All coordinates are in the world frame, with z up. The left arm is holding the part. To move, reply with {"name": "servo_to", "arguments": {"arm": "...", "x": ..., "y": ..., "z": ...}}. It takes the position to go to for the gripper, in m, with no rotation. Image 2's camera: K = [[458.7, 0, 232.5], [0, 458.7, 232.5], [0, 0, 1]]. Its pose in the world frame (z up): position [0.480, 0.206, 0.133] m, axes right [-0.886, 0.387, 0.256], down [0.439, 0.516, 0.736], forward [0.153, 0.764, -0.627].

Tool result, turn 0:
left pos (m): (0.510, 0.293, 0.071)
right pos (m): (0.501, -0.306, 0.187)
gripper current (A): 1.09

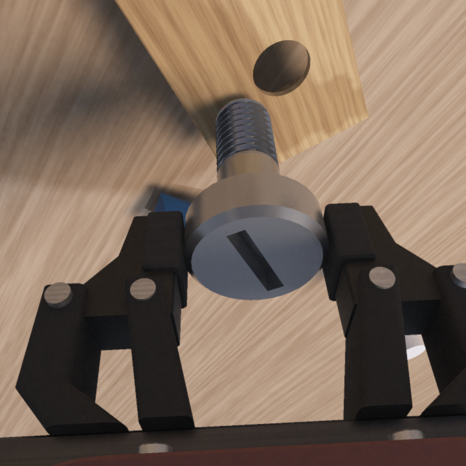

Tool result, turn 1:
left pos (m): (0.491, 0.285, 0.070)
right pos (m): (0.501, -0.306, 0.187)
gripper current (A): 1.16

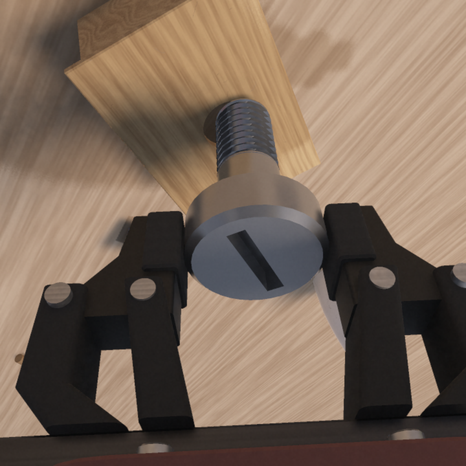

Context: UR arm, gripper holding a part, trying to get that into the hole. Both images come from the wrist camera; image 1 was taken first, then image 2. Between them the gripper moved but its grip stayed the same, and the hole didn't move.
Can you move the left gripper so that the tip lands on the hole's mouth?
{"name": "servo_to", "arguments": {"arm": "left", "x": 0.495, "y": 0.286, "z": 0.068}}
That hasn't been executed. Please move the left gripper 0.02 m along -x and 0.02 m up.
{"name": "servo_to", "arguments": {"arm": "left", "x": 0.471, "y": 0.285, "z": 0.090}}
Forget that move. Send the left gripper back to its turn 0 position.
{"name": "servo_to", "arguments": {"arm": "left", "x": 0.510, "y": 0.293, "z": 0.071}}
